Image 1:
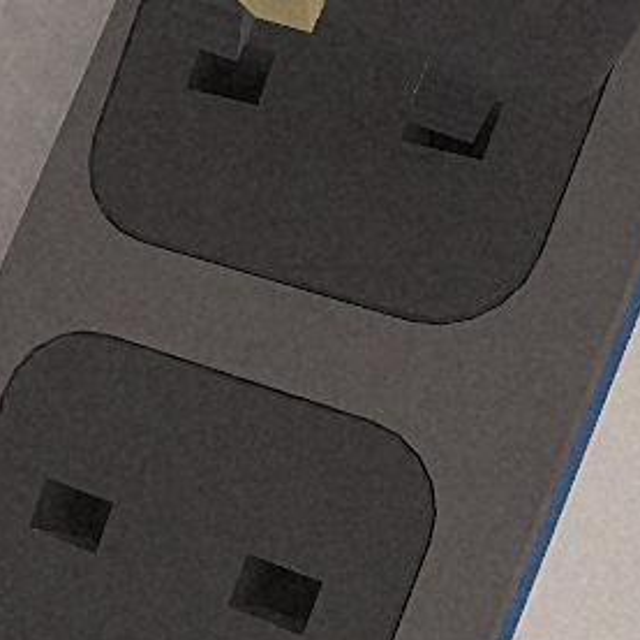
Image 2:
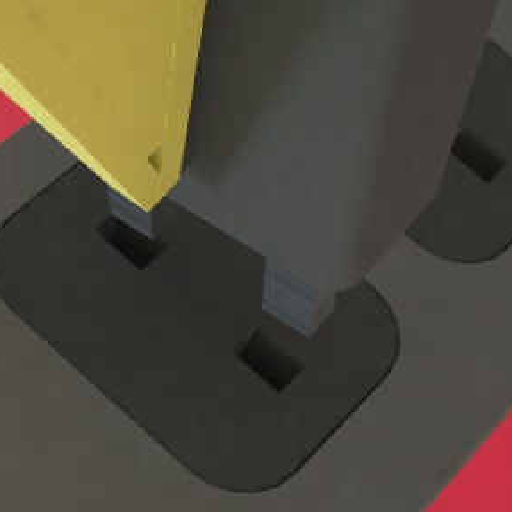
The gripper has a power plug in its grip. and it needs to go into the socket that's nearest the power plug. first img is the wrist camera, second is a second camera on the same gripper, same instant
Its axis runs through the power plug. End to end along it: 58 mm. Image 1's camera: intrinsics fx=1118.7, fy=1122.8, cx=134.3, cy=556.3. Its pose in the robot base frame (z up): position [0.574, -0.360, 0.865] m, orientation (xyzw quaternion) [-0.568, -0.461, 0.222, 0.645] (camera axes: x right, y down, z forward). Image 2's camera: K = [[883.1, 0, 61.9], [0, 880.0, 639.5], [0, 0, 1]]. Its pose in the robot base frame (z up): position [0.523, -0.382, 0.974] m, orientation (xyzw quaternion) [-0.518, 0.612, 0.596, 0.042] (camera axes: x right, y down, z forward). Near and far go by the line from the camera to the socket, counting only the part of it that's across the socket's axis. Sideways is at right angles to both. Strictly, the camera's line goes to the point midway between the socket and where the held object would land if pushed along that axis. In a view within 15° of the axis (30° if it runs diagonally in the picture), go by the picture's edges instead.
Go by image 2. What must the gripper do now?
Tilt the power plug's rear end 17 deg to the right and 8 deg away from the viewer, pivoting on its tip. Shift the power plug 0.6 mm toward the viewer. Then slide it straight in.

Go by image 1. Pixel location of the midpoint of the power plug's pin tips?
[326, 74]

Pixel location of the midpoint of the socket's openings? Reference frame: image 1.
[337, 95]

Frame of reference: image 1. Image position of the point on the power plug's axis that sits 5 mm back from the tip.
[335, 39]

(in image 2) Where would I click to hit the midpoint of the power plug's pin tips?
[217, 263]

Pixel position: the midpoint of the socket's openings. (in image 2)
[199, 297]

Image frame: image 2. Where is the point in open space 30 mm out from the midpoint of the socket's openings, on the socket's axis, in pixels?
[302, 81]

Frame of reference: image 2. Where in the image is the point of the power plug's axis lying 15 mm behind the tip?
[217, 162]

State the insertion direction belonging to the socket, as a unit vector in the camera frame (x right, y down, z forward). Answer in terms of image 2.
[-0.15, 0.25, 0.96]

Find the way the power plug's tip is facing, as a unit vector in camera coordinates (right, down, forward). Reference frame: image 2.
[0.17, 0.25, 0.95]

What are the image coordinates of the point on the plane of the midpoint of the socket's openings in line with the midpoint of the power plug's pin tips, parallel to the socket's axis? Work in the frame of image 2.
[202, 294]

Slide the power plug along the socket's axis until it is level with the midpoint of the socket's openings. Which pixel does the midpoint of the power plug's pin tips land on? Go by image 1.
[335, 101]

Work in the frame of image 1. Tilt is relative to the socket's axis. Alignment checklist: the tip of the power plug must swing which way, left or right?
right
